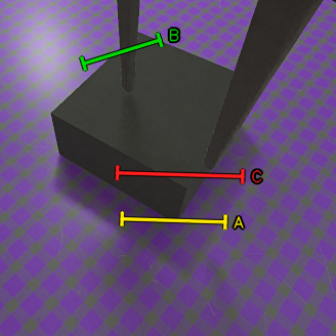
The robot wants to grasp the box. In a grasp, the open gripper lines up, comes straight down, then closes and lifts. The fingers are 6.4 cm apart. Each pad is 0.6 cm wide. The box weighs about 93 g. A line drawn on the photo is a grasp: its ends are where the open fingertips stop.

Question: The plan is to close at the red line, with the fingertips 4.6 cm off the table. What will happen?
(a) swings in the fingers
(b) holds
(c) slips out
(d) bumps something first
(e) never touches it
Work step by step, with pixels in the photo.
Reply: Open fingertips: (117, 172) and (242, 176)
Way in: clear.
Between the pads: nothing. They close 0.4 cm short of it.
Answer: e
